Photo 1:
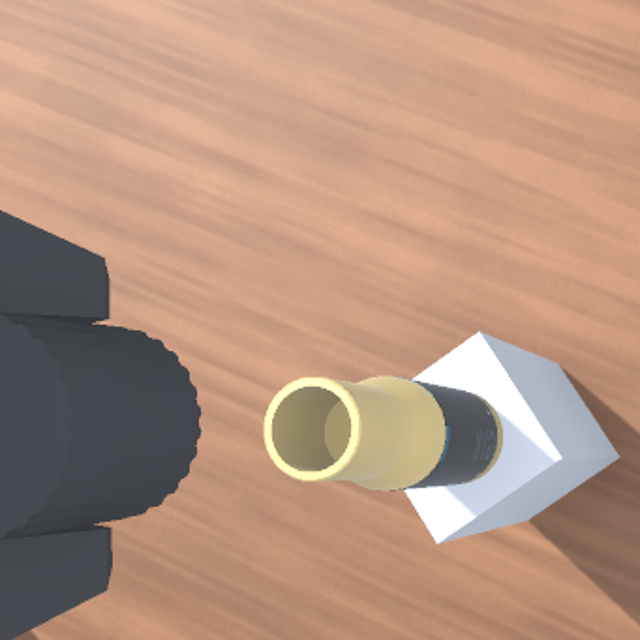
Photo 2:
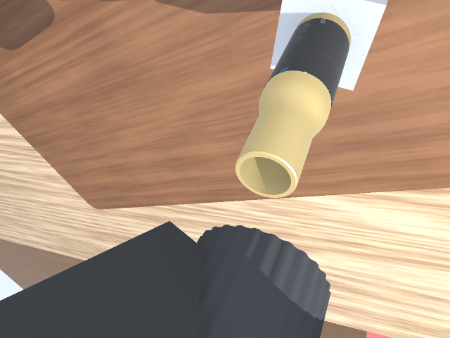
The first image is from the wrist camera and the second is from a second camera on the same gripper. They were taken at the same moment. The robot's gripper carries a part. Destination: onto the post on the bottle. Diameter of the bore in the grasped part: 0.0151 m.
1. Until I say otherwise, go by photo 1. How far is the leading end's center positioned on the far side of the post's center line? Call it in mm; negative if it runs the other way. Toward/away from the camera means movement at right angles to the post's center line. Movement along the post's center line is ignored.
10

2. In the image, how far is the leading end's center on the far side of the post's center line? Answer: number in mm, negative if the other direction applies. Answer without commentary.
10

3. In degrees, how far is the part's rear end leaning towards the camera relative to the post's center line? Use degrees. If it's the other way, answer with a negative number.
0

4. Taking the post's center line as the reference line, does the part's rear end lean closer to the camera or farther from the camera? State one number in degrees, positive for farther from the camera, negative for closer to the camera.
0

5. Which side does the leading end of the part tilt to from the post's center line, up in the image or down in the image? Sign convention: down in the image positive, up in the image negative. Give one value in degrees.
-3

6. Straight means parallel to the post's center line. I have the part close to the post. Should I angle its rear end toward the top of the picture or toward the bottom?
Top
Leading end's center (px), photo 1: (114, 422)
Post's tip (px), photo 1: (311, 429)
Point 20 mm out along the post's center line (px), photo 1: (225, 424)
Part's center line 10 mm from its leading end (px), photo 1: (45, 424)
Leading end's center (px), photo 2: (260, 271)
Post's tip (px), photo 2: (264, 176)
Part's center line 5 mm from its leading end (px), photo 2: (248, 301)
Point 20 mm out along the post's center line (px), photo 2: (231, 257)
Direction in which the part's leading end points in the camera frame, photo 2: [0.39, -0.66, 0.64]
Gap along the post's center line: 25 mm
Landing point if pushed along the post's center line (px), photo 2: (299, 157)
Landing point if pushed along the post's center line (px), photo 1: (239, 428)
